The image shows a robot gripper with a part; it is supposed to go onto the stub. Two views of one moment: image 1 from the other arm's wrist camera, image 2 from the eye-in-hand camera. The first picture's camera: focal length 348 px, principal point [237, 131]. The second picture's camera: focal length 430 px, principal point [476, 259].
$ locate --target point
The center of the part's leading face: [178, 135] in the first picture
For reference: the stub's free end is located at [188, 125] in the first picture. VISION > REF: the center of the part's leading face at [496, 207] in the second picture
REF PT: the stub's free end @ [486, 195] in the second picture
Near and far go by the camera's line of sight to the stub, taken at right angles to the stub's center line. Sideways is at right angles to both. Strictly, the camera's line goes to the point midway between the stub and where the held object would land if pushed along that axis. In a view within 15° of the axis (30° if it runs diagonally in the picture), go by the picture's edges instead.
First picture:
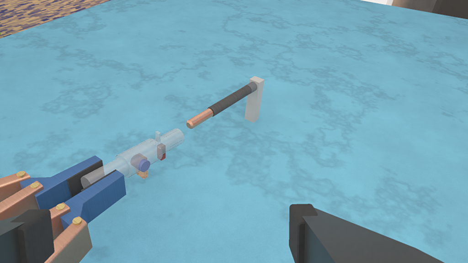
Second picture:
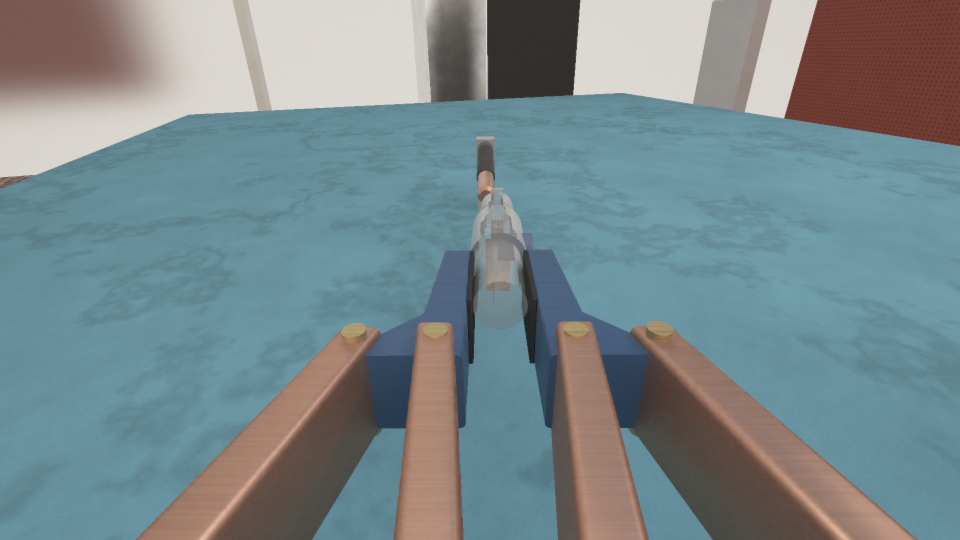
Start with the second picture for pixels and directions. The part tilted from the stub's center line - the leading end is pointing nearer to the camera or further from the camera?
Further
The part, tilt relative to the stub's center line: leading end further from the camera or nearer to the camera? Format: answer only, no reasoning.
Further
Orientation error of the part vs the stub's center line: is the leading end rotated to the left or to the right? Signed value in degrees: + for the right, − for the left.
1
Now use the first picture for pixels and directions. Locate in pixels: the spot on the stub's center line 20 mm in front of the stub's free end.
[171, 135]
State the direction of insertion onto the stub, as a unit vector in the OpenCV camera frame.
[0.58, -0.42, 0.70]
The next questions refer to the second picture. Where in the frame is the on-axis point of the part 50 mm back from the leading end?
[498, 254]
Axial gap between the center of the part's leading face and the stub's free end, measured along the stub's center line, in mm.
16.4 mm
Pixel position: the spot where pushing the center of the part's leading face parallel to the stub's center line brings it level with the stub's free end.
[495, 195]
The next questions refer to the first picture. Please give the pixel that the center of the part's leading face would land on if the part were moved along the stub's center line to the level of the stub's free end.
[192, 127]
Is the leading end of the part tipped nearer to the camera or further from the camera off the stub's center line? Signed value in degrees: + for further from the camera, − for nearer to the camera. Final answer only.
1
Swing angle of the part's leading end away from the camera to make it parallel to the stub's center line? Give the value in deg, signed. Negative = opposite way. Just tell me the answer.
-1
